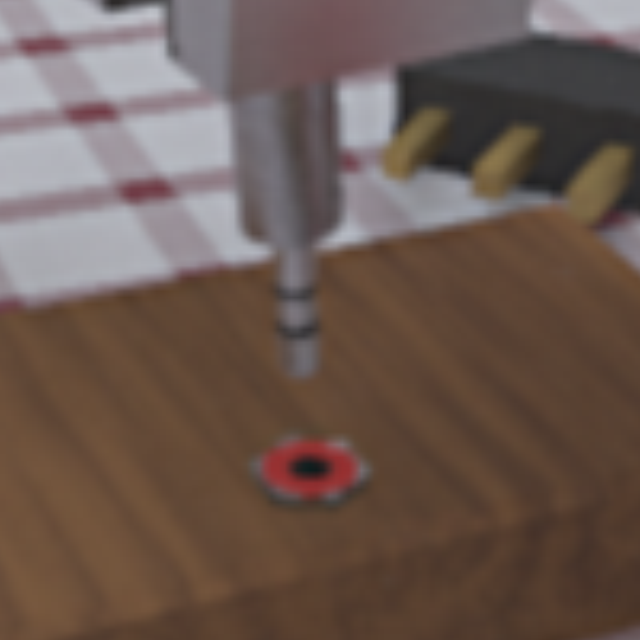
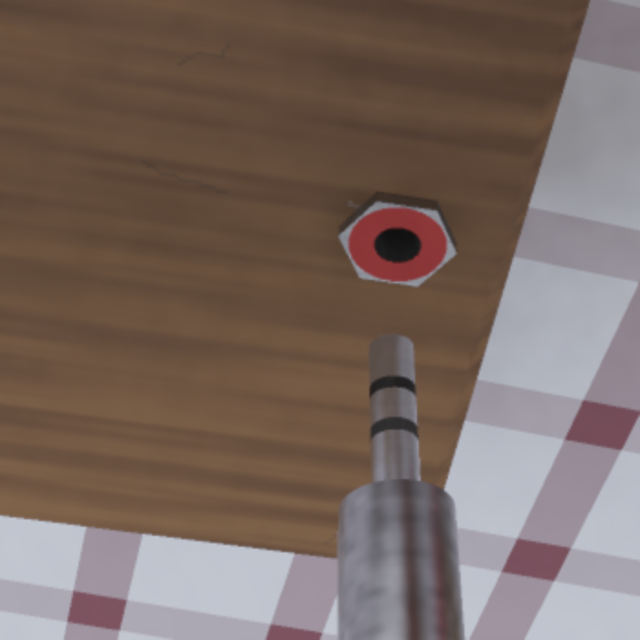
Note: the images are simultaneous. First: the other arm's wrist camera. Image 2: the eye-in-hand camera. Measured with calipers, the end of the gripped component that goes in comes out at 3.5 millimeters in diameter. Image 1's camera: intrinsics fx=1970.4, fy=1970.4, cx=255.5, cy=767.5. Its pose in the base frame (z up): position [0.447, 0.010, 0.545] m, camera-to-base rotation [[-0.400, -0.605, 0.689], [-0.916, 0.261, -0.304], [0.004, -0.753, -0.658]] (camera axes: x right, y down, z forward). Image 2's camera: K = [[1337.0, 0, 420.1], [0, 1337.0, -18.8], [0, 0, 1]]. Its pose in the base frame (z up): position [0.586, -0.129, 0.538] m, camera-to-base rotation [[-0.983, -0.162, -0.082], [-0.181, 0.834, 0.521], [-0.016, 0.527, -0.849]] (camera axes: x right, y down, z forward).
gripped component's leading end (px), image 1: (300, 368)
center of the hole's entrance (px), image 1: (310, 467)
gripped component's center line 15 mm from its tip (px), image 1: (290, 207)
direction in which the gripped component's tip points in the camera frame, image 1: [0.07, 0.66, 0.75]
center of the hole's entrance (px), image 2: (397, 245)
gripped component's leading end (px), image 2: (390, 342)
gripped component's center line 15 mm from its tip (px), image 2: (397, 524)
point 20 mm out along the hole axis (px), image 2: (389, 440)
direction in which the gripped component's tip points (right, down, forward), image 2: [-0.05, -0.63, 0.77]
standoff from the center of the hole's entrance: 9.8 mm
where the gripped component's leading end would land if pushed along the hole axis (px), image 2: (394, 254)
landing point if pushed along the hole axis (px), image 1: (298, 470)

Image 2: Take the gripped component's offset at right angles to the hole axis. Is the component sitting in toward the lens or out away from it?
out

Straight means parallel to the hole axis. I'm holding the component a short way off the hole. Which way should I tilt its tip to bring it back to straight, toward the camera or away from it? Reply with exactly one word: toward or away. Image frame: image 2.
away

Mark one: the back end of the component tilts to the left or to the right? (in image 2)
right

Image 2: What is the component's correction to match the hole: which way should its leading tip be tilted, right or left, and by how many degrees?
Right, 3.9 degrees

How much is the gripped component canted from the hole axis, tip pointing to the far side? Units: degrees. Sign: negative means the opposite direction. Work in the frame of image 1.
7.3
